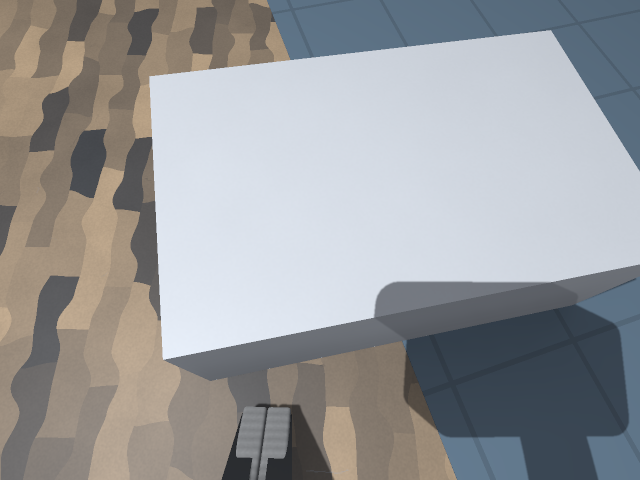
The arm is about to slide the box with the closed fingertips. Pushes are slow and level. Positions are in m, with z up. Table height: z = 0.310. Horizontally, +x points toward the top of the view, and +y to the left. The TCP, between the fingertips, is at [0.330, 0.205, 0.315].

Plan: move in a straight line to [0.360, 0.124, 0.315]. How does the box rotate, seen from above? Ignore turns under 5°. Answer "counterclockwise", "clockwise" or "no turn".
no turn
